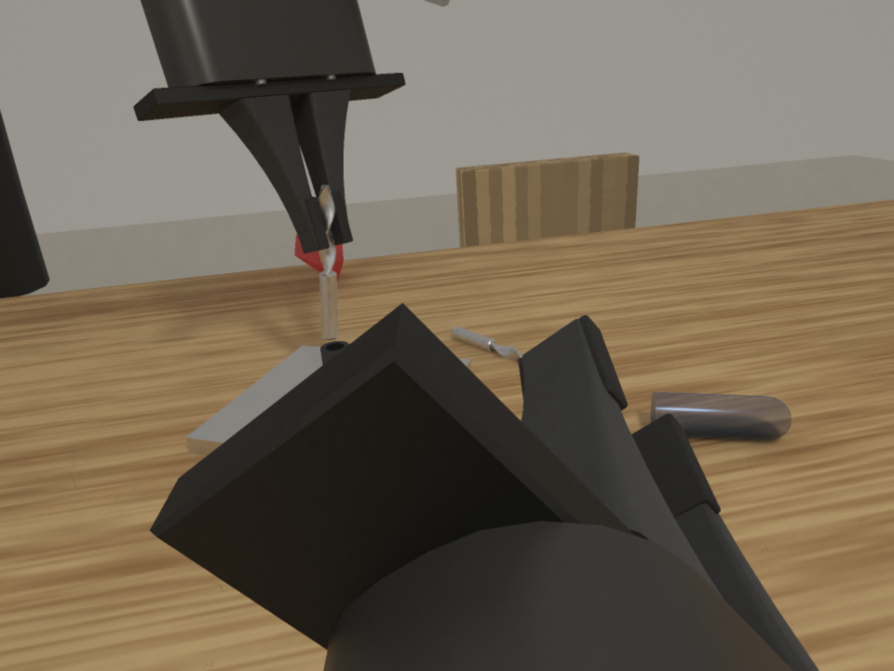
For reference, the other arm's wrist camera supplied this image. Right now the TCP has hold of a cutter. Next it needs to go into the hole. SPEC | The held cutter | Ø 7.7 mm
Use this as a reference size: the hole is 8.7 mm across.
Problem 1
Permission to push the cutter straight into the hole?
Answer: Not yet. Tilt the cutter's tail end 6 degrees left, pivoting on its lower end. Move the cutter 1.7 mm right and 4.5 mm to the near side. Then slide it straight in.
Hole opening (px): [335, 346]
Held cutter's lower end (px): [330, 337]
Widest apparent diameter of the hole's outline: 19 px
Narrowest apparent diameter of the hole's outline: 7 px
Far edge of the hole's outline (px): [334, 343]
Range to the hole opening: 29.9 cm
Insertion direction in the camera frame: [0.06, 0.92, 0.38]
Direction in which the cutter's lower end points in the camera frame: [-0.03, 0.94, 0.33]
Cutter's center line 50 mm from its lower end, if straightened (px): [315, 233]
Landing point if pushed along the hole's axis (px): [330, 343]
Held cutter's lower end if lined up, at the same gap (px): [334, 340]
